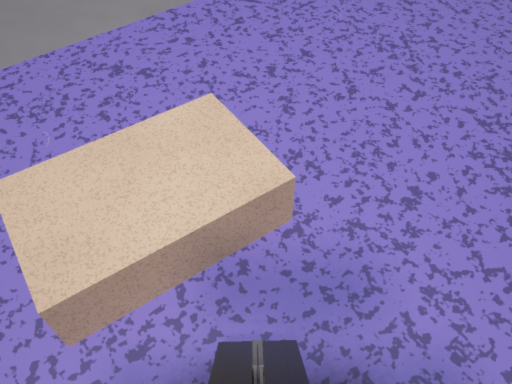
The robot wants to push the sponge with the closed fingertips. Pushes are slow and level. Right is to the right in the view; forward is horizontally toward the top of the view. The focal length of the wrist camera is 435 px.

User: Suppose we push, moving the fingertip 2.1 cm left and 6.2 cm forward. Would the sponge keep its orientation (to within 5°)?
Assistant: No.
